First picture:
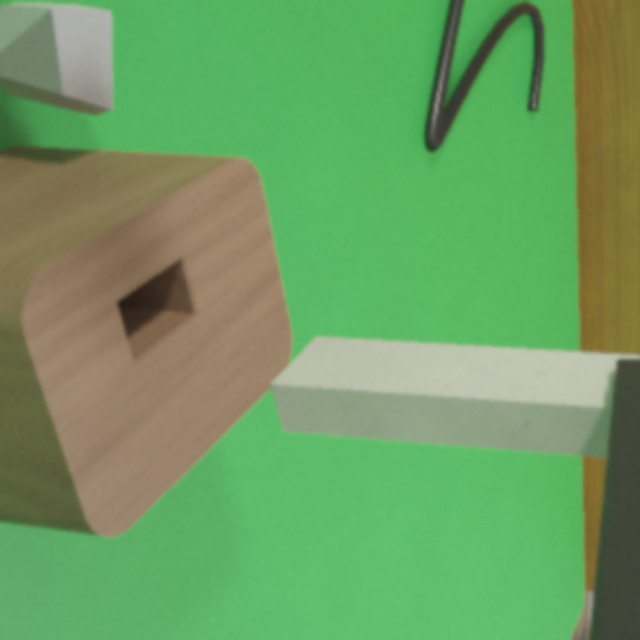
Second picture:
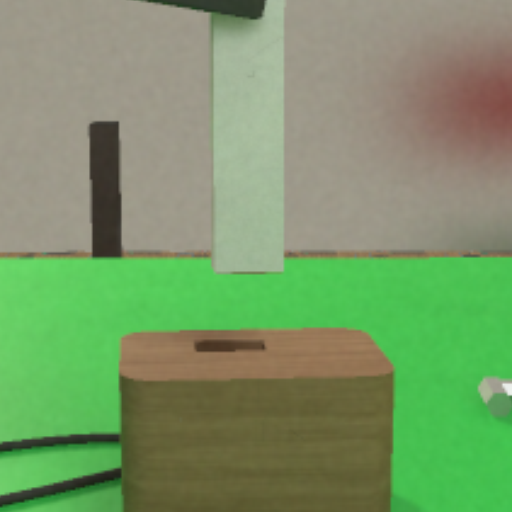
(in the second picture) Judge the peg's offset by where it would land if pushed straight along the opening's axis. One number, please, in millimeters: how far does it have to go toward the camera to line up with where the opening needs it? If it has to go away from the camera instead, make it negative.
-15.3 mm
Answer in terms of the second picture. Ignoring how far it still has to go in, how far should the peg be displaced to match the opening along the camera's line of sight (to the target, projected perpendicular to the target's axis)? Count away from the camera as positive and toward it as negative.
+15.3 mm
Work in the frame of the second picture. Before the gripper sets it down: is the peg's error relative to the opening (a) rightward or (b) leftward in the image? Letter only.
a
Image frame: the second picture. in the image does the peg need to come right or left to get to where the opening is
left
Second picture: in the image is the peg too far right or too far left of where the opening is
too far right
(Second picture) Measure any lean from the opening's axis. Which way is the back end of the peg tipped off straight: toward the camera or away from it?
The back end is tipped away from the camera.
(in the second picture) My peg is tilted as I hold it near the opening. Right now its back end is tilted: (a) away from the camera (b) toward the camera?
a
